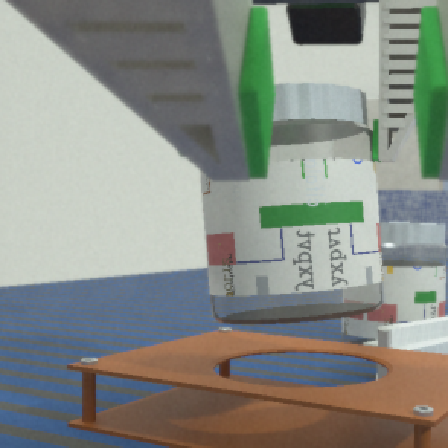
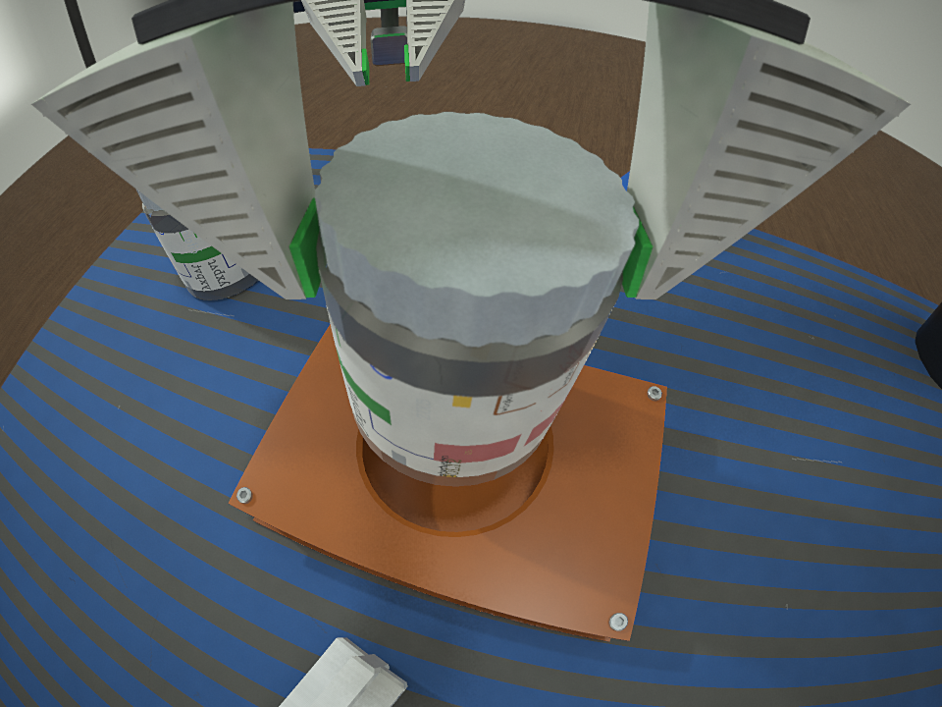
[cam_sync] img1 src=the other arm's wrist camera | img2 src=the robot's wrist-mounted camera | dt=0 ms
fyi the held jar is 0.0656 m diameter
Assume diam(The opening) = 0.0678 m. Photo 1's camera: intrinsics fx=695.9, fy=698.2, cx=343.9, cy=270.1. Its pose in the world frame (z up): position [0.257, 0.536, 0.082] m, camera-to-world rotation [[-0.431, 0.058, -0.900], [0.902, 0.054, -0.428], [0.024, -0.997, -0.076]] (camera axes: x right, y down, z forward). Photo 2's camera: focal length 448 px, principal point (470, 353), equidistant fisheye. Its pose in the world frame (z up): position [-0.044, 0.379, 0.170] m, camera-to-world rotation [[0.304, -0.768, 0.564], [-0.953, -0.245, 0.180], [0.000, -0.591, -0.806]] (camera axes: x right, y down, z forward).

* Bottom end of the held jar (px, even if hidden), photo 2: (452, 392)
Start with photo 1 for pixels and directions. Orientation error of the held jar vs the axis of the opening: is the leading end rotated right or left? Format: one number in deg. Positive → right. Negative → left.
5.4
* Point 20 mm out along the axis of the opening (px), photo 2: (452, 412)
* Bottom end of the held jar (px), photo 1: (299, 312)
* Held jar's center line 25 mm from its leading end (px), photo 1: (294, 247)
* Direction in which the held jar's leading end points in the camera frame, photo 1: [0.07, 1.00, 0.05]
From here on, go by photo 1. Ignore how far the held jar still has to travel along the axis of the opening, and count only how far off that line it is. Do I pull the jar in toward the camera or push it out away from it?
Push it out away from the camera, 7 mm.
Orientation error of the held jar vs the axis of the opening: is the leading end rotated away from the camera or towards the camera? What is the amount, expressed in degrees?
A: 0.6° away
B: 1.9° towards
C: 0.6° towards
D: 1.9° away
B
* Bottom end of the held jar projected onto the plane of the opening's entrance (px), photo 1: (298, 368)
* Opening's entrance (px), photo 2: (454, 439)
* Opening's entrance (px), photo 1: (301, 365)
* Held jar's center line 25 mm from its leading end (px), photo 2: (458, 346)
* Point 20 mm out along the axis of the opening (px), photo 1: (302, 314)
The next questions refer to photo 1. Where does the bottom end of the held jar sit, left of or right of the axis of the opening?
Left
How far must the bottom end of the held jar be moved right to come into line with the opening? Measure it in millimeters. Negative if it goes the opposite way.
1
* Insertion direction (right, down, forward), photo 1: [-0.02, 1.00, 0.08]
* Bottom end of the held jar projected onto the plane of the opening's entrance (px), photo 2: (454, 422)
